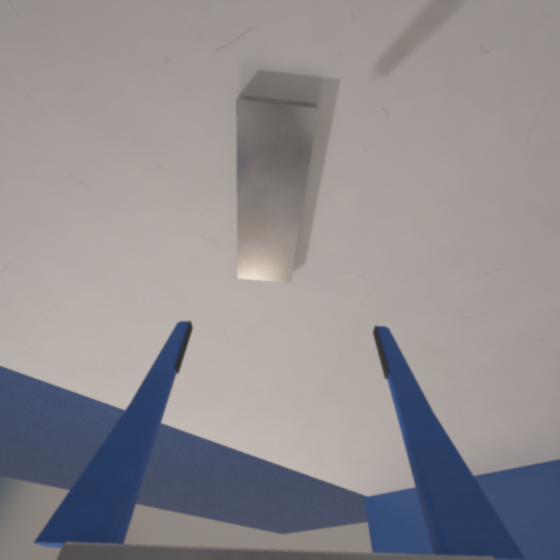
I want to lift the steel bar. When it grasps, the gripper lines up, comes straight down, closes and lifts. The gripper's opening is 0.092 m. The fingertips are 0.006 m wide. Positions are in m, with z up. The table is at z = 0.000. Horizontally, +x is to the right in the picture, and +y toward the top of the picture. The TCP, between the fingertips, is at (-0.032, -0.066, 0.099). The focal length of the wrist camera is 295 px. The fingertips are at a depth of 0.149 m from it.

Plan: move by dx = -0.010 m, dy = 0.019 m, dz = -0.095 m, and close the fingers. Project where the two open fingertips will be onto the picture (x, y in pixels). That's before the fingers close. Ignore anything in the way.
(205, 202) and (336, 204)

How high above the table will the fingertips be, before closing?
0.005 m

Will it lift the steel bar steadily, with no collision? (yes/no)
yes
